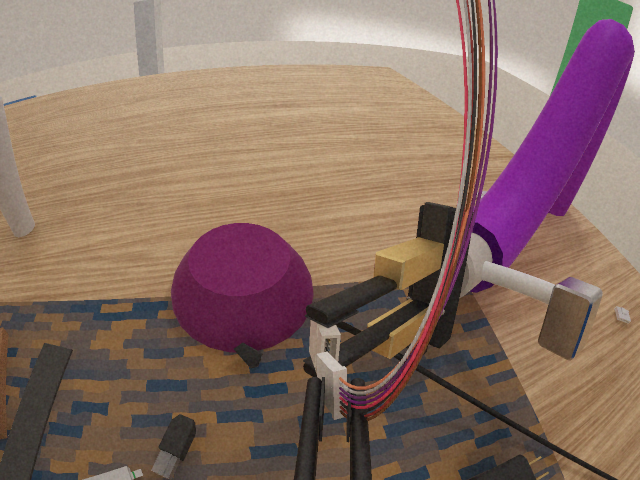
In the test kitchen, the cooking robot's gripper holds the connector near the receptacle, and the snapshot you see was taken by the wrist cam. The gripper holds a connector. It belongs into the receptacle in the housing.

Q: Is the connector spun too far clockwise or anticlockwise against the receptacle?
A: anticlockwise
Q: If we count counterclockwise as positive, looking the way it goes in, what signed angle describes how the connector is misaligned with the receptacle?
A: 3.0°
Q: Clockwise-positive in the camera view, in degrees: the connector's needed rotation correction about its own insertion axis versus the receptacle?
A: 3.0°
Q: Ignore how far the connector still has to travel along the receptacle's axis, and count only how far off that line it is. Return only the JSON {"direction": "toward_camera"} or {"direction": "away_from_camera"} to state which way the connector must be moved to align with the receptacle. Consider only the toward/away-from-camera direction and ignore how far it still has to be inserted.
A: {"direction": "toward_camera"}
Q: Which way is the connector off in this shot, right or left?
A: It's off to the left.
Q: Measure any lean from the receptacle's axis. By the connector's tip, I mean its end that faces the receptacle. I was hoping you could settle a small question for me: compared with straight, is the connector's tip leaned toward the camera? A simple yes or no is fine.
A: No
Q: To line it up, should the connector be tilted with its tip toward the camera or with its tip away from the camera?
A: Tilt it 4.9° with its tip toward the camera.
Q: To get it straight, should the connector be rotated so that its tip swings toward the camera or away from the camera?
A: Toward the camera
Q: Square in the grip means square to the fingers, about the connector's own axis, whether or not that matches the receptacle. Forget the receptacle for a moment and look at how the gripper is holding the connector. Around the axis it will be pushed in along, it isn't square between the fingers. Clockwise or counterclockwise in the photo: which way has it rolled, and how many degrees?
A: counterclockwise, 2.9 degrees
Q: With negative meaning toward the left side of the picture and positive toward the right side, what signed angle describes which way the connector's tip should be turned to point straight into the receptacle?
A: +11.9°
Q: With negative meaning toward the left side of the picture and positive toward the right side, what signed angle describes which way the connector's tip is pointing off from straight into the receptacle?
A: -11.9°
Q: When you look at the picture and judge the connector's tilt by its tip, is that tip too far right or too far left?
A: The tip is too far left.
